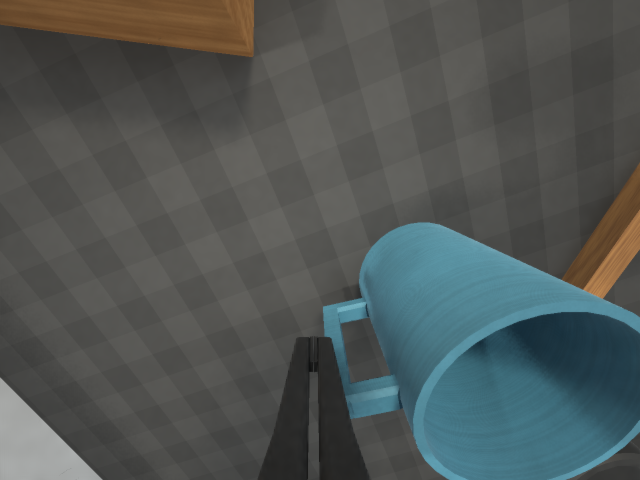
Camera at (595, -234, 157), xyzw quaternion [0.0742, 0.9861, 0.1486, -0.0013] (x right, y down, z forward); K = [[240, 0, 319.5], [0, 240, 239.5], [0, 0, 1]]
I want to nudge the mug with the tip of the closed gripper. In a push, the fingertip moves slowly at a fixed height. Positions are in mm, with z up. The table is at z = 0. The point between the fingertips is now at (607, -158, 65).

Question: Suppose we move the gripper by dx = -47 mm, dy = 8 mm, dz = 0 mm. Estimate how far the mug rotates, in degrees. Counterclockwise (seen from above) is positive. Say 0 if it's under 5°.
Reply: 0

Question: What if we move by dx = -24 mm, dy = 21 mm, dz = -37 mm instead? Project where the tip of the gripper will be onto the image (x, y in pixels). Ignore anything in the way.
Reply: (356, 322)
